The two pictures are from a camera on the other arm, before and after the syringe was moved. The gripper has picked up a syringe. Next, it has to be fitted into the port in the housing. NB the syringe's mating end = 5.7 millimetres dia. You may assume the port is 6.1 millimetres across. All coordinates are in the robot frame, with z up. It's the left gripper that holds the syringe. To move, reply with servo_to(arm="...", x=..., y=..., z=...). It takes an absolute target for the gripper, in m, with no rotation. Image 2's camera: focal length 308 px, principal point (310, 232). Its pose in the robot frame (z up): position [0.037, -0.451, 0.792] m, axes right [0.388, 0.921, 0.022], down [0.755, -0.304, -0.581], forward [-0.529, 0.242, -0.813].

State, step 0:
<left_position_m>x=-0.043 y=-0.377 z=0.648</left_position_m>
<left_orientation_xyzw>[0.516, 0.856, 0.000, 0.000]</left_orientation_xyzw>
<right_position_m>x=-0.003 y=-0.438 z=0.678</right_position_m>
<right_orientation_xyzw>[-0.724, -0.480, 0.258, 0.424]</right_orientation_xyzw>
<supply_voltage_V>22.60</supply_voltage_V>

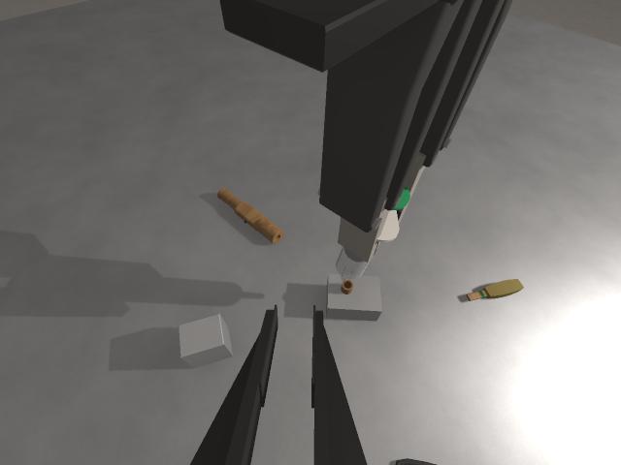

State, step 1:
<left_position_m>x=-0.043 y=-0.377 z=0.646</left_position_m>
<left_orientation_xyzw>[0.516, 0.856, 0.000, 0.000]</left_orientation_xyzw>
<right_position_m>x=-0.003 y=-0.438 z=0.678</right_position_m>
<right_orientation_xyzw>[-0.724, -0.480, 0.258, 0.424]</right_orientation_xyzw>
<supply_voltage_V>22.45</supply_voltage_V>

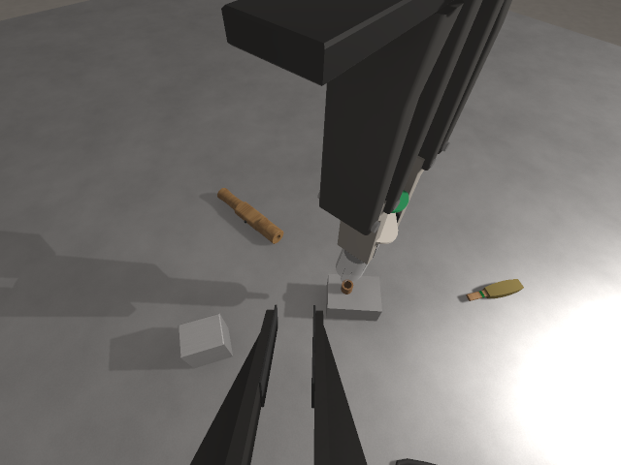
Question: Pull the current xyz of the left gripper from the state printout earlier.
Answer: x=-0.043 y=-0.377 z=0.646

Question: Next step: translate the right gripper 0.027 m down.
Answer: servo_to(arm="right", x=-0.003, y=-0.438, z=0.651)
